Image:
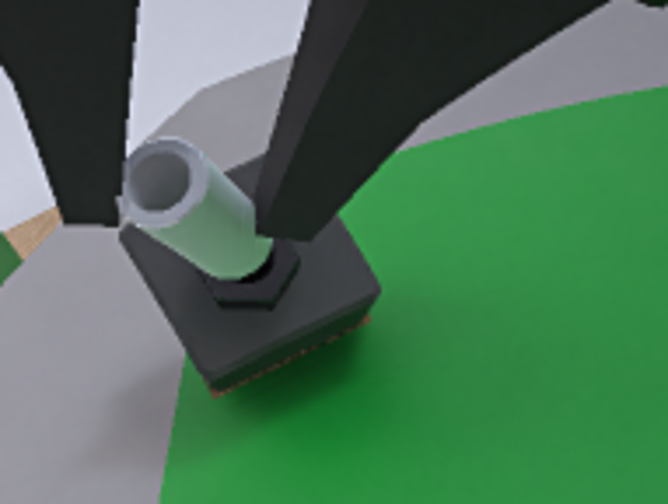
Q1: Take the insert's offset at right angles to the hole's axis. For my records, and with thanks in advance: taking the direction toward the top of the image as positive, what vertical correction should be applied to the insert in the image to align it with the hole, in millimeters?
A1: +11 mm
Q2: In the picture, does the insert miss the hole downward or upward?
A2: It misses downward in the picture.
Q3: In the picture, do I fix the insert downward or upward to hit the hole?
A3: Fix it upward in the picture.
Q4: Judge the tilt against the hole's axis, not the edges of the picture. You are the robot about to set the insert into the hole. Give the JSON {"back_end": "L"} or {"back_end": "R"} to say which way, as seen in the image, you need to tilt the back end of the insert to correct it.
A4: {"back_end": "R"}
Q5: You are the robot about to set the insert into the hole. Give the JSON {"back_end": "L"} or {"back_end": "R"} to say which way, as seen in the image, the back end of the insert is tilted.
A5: {"back_end": "L"}
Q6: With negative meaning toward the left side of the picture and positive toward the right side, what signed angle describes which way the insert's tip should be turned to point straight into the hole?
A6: -18°
